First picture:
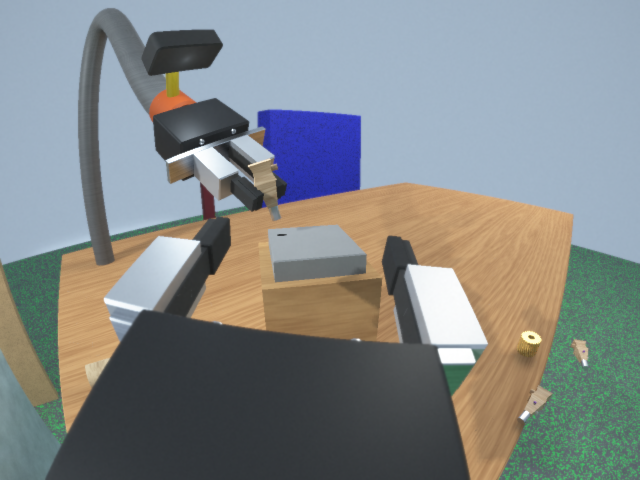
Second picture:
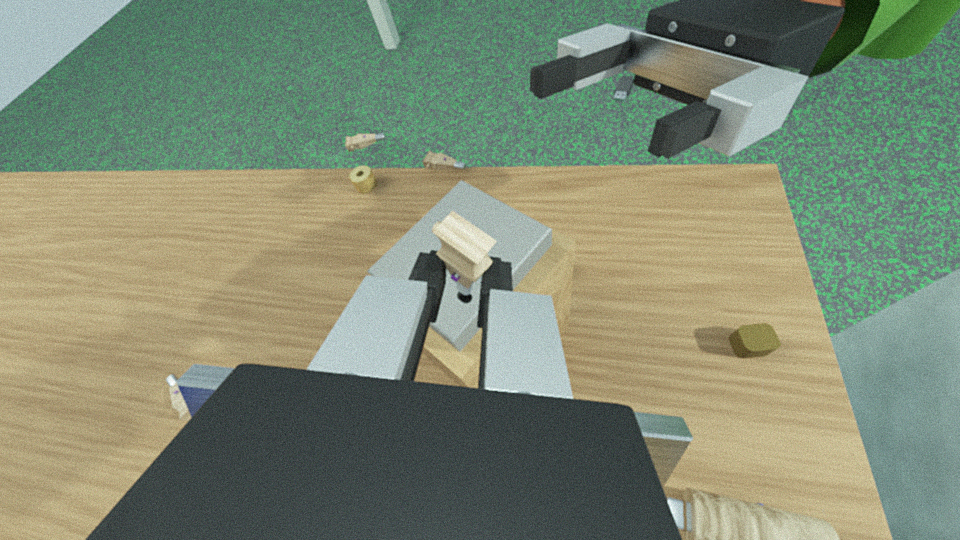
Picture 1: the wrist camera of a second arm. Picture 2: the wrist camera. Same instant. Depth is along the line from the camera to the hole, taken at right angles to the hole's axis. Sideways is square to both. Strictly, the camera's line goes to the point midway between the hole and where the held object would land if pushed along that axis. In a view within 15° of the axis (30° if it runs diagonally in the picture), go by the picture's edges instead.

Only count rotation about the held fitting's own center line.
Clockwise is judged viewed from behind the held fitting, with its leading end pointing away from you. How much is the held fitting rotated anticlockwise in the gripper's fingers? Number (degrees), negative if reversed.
-32
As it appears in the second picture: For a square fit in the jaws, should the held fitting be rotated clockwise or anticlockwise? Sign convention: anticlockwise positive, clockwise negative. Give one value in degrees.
+32
